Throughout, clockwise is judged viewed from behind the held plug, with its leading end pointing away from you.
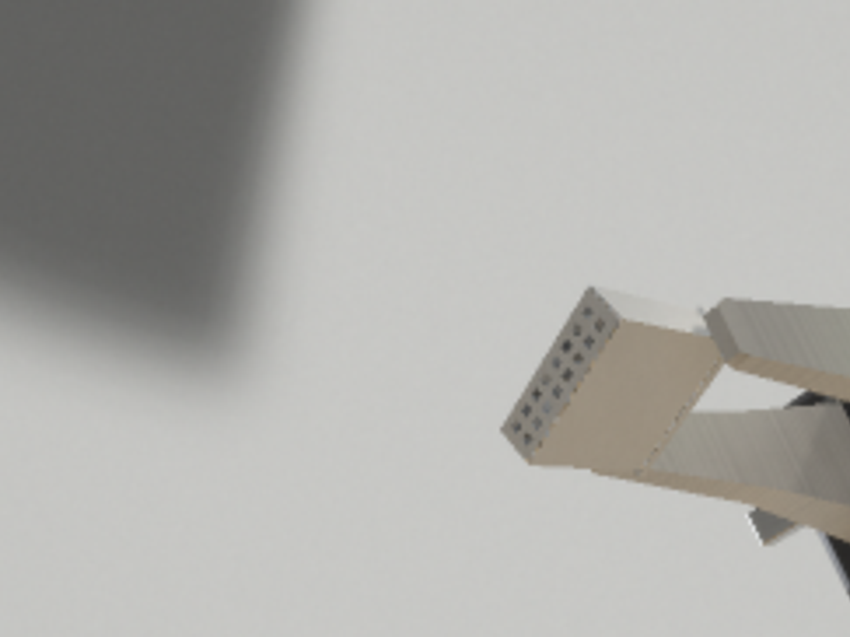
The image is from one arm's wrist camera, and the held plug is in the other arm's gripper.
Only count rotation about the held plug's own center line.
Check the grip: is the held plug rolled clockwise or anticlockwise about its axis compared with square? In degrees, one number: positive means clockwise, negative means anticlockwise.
+19.2

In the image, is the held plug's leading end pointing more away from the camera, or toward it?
Toward
